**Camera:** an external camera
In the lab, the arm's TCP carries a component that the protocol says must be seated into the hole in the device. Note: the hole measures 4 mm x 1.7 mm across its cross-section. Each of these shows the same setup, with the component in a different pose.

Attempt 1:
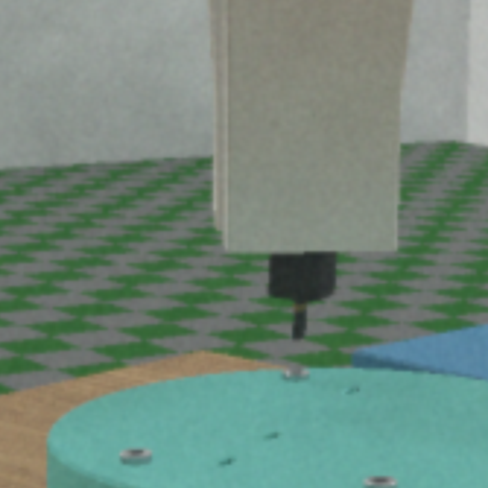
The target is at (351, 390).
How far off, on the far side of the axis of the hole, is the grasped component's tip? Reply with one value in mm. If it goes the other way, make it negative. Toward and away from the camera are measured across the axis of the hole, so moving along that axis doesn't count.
7.2
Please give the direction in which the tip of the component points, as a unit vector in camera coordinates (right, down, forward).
[-0.07, 0.98, 0.18]

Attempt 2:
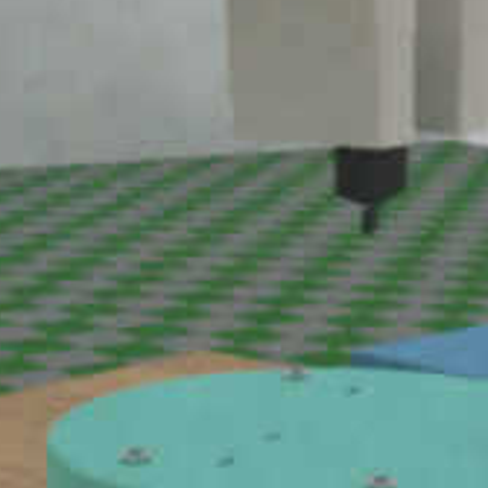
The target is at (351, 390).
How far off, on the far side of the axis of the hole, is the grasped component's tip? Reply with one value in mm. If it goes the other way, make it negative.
-0.8
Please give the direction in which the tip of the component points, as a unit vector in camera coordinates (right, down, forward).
[-0.03, 0.88, 0.47]

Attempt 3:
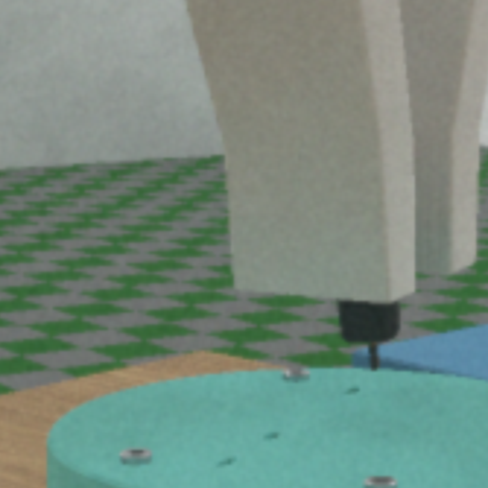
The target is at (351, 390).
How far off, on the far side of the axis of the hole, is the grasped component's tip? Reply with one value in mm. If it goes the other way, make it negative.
1.9
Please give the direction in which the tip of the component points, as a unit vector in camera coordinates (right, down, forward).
[0.08, 0.88, 0.48]
